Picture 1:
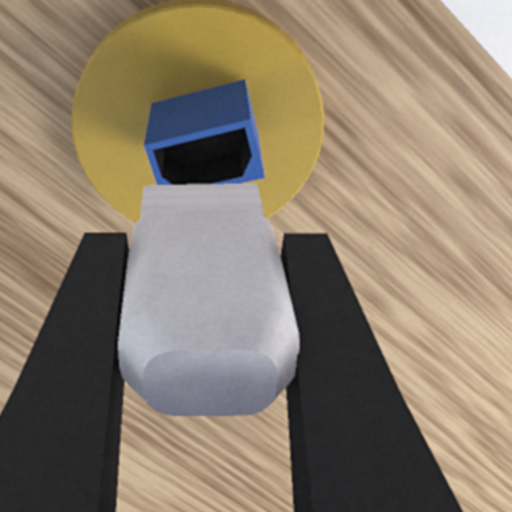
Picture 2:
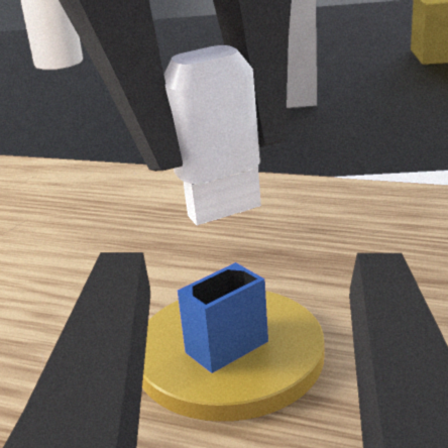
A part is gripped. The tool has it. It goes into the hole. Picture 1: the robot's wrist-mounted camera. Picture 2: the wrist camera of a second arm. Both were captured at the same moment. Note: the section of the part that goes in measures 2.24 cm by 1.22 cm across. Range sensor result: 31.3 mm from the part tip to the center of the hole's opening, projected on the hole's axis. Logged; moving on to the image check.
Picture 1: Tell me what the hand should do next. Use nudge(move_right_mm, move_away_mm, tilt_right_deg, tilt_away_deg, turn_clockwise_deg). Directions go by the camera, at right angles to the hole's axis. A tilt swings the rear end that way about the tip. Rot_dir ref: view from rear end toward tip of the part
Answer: nudge(1.0, 4.5, -2, 2, -15)
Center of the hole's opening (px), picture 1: (204, 161)
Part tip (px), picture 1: (200, 211)
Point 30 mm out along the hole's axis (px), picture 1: (204, 226)
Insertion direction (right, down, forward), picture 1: [0.05, -0.52, 0.85]
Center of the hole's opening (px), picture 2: (221, 284)
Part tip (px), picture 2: (221, 208)
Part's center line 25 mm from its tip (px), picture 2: (213, 136)
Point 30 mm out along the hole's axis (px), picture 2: (213, 207)
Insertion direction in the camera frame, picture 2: [0.09, 0.87, 0.48]
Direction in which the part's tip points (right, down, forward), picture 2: [0.11, 0.85, 0.52]
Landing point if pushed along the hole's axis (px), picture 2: (228, 289)
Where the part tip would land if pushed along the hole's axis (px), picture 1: (201, 145)

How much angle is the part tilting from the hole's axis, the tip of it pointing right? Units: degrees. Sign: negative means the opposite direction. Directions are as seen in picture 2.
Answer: 1
